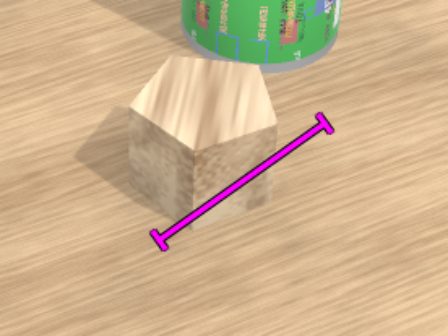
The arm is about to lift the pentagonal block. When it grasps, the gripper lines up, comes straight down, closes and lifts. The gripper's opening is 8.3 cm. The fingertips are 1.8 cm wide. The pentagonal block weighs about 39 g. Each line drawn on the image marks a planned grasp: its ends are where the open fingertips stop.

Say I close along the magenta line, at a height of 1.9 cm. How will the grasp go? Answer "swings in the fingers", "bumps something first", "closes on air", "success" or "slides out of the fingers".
success
